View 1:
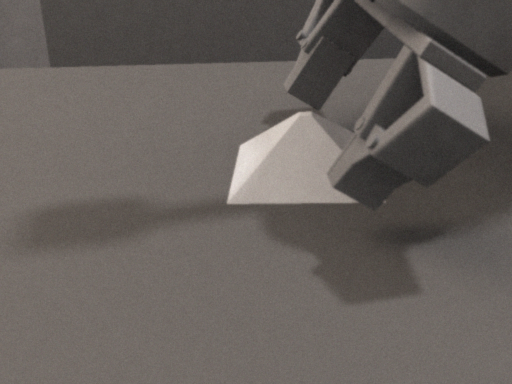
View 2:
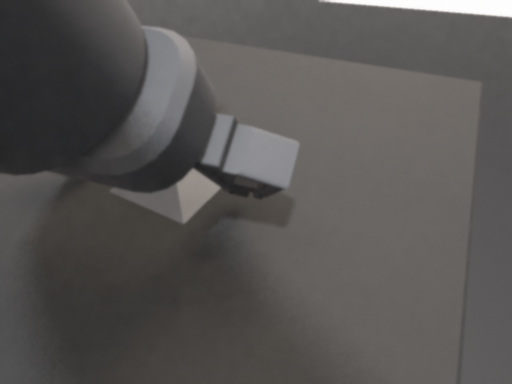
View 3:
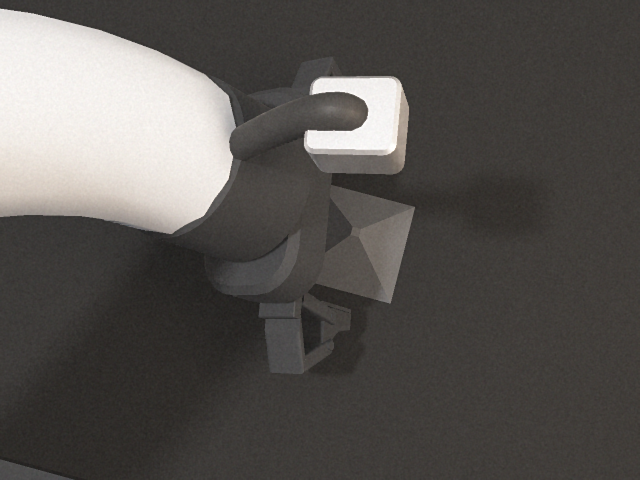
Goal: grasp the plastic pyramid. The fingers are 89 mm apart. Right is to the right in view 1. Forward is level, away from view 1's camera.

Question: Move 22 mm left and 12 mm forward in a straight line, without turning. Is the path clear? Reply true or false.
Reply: true
